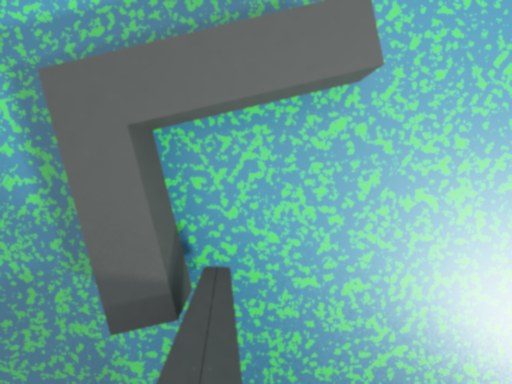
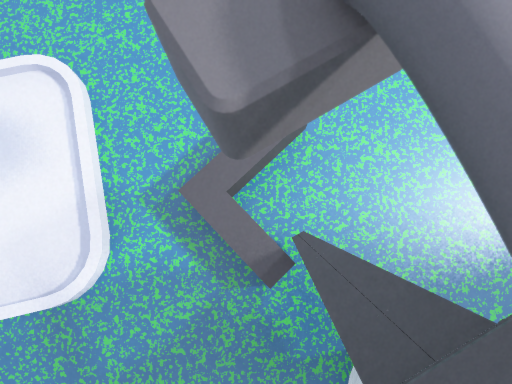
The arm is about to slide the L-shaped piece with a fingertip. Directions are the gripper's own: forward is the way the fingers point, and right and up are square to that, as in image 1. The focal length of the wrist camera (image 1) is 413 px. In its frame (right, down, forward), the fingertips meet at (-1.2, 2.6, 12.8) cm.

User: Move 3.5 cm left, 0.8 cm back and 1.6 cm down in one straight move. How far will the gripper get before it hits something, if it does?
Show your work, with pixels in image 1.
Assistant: Path of the gripper's tip: (217, 275) to (103, 325)
Height above the table: 1.6 cm to 1.6 cm
After 0.6 cm, a finger hits the L-shaped piece at (176, 320).
Answer: About 0.6 cm

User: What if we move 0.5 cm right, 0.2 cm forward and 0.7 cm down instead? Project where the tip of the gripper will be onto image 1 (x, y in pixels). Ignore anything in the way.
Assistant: (234, 289)
